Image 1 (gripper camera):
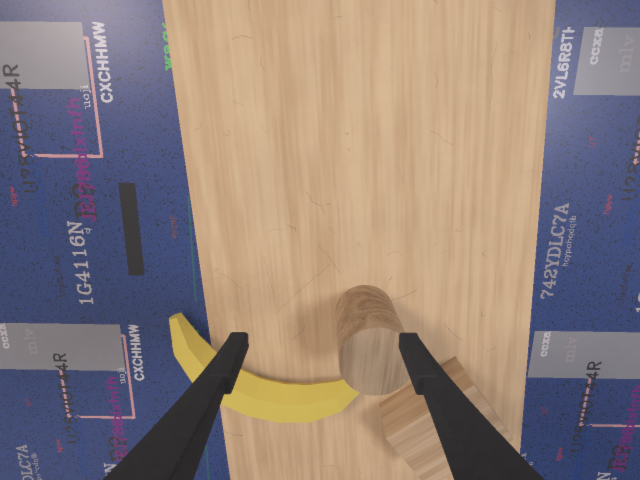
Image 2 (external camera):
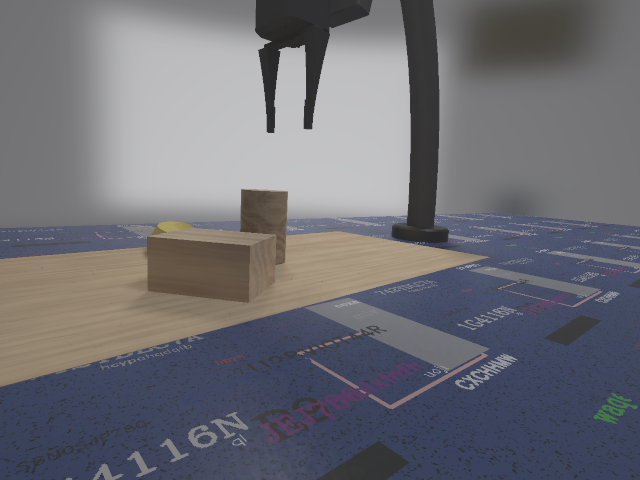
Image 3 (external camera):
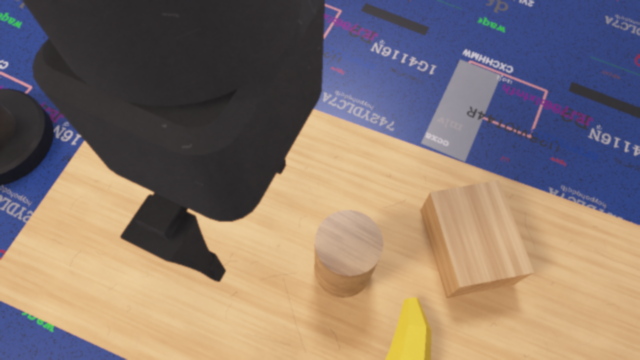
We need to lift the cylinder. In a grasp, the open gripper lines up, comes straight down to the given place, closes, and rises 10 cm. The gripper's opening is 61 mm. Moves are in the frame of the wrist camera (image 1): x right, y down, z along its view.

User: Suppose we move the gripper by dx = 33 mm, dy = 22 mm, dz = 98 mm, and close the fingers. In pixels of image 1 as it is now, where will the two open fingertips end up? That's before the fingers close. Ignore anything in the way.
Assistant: [325, 333] and [417, 333]

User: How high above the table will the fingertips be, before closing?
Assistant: 47 mm

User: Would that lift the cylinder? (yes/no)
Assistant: yes
